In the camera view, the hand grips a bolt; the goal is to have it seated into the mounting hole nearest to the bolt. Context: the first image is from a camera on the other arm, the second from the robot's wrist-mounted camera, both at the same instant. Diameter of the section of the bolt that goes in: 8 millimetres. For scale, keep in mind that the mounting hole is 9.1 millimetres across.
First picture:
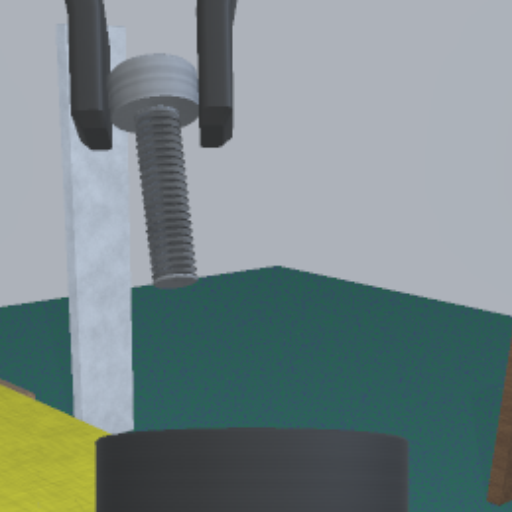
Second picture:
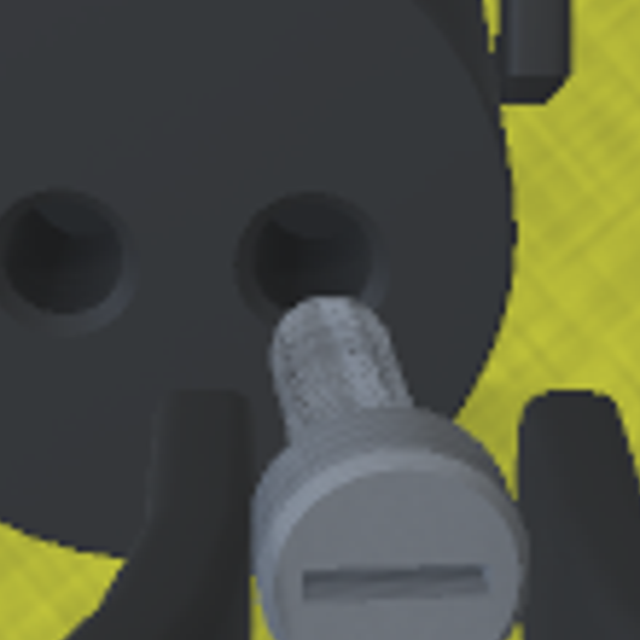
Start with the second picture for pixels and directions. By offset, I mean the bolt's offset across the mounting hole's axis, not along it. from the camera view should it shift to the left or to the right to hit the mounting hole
to the left
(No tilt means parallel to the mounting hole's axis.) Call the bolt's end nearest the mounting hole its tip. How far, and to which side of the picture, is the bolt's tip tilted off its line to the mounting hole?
7° to the left
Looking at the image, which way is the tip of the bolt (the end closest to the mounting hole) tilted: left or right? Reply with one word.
left
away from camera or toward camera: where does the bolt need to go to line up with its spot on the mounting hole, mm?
away from camera, 3.6 mm
